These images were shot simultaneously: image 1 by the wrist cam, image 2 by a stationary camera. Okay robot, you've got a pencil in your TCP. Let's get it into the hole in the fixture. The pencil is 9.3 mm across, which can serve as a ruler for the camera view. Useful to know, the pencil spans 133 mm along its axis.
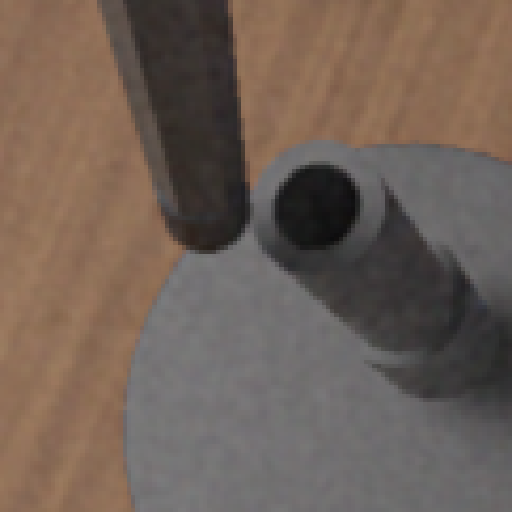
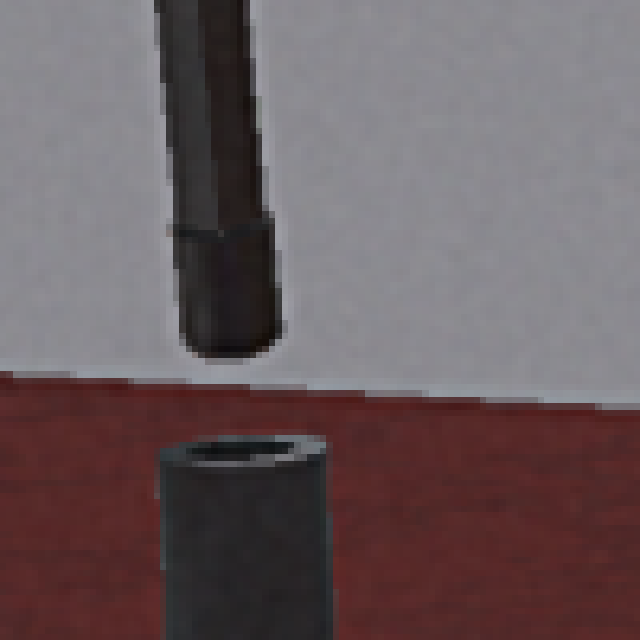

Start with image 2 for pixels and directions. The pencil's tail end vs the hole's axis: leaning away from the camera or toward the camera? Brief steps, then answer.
If it were straight, the pencil would be seen about 81° from end-on
It's seen about 66° from end-on
Its tail end leans 81 - 66 = 15° toward the camera, so its bottom points away from the camera
Final answer: toward

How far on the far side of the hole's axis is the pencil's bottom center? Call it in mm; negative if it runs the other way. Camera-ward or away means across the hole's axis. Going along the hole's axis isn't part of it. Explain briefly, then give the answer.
Image 2: bottom at x=233, y=345, hole at x=242, y=449
Image 1: bottom at x=207, y=213, hole at x=316, y=206
Let g be the gap along the axis, d the offset away from image 2's camera, and s the offset to the right in image 2
s ≈ -0.4 mm
In image 2 it looks 9.5 mm out along the axis: 0.98 g + 0.18 d = 9.5
In image 1 it looks -9.1 mm across the axis (right is positive): -0.88 d + 0.48 s = -9.1
Solving: g = 7.8 mm, d = 10.1 mm
Final answer: +10.1

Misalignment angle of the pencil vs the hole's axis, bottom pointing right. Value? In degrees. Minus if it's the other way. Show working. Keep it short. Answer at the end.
Bottom at x=233, y=345
30 mm back along its center line: x=205, y=39
If it were straight, that would be at x=218, y=16
The difference has a component of 14.4 px left
At about 11.2 px/mm, that's 14.4 / 11.2 = 1.3 mm
Its tail end leans asin(1.3 / 30) = 2° that way, so its bottom points right
Final answer: +2
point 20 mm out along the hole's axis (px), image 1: x=264, y=148
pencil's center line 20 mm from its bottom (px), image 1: x=194, y=150
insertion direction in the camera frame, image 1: [0.26, 0.22, 0.94]
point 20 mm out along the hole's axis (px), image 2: x=232, y=227
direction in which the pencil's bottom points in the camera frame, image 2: [0.05, 0.94, 0.32]
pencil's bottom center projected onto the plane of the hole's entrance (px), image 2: x=237, y=430
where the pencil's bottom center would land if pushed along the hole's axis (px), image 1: x=229, y=233

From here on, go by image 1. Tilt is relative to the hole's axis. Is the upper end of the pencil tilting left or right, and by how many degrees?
Right, 15 degrees
